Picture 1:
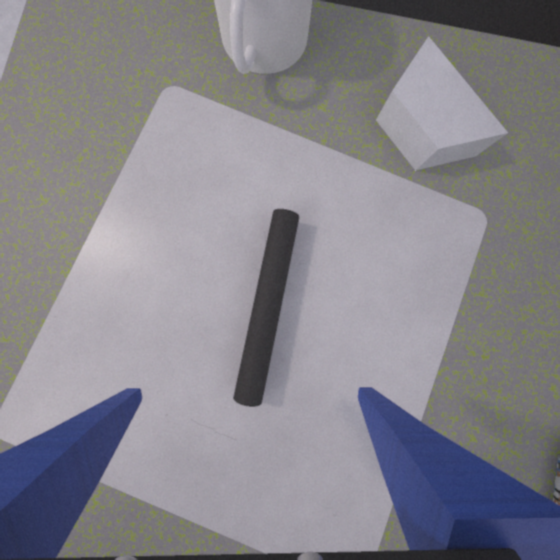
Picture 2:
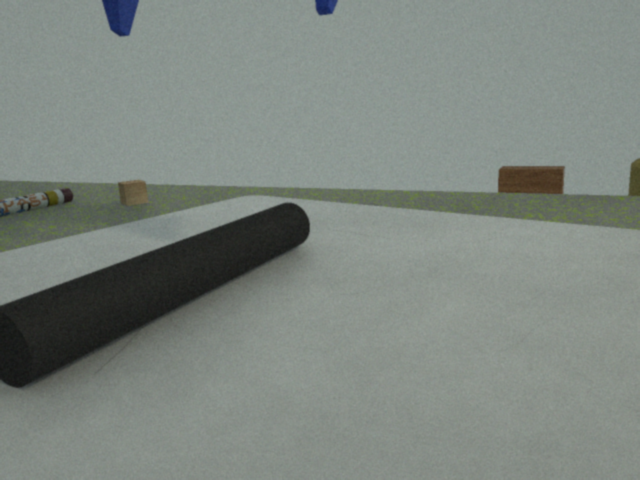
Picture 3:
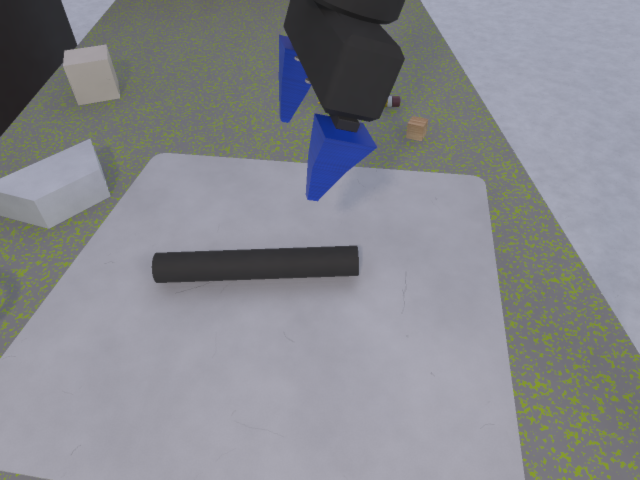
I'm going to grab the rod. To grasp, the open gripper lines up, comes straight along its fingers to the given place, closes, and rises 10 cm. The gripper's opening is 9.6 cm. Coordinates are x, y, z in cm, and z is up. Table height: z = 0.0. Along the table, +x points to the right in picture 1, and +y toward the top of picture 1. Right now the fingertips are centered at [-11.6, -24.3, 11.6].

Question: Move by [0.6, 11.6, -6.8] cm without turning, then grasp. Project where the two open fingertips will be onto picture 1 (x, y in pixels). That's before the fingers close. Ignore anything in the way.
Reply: [206, 203] and [330, 205]

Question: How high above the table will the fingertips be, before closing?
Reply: 4.8 cm

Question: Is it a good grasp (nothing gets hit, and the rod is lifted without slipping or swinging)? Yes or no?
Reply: No
